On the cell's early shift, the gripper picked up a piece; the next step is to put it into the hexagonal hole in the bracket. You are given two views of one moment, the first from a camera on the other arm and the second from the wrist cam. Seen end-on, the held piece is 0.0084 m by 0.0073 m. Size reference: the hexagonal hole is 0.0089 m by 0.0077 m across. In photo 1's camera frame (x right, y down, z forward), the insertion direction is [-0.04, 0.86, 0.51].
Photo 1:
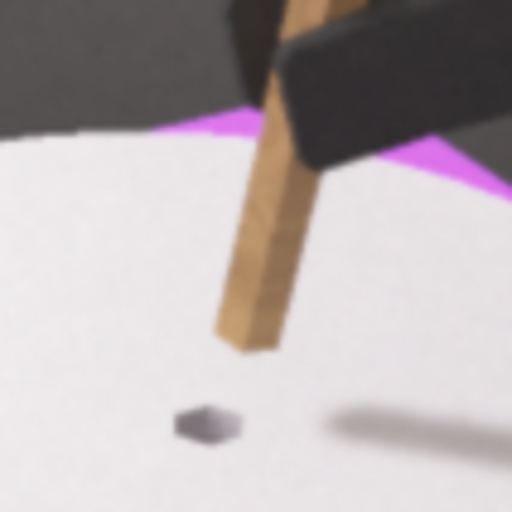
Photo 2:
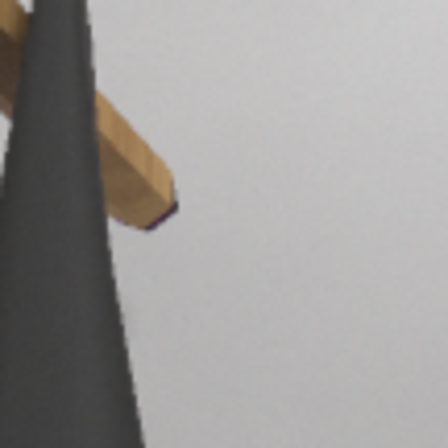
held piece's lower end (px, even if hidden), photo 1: (247, 332)
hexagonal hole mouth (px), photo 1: (209, 425)
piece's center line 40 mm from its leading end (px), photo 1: (318, 40)
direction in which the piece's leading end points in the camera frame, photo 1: [-0.19, 0.68, 0.70]
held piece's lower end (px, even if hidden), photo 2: (143, 196)
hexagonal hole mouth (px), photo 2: (143, 198)
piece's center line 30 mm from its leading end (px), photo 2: (20, 70)
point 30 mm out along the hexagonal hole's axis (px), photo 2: (116, 65)
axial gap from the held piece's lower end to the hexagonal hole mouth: 10.0 mm
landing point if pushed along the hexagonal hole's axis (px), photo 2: (151, 234)
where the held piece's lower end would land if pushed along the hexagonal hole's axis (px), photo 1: (245, 413)

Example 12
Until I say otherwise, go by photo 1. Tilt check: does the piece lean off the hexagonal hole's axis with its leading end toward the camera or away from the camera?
away

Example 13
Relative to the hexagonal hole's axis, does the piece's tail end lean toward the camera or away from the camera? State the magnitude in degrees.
toward, 15 degrees

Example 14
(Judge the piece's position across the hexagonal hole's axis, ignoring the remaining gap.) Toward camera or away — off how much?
2.7 mm away from the camera.

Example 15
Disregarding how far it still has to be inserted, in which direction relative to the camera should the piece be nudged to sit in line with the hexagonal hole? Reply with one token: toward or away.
toward

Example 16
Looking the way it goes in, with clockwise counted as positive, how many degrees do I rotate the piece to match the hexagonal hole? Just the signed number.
-9

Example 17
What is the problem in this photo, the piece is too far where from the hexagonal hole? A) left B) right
B

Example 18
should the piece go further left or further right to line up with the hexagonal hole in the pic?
further left

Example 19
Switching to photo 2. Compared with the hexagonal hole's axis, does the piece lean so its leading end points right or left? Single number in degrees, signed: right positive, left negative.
17

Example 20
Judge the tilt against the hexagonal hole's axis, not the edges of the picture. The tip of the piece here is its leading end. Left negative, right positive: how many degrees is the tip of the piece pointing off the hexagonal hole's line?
17°
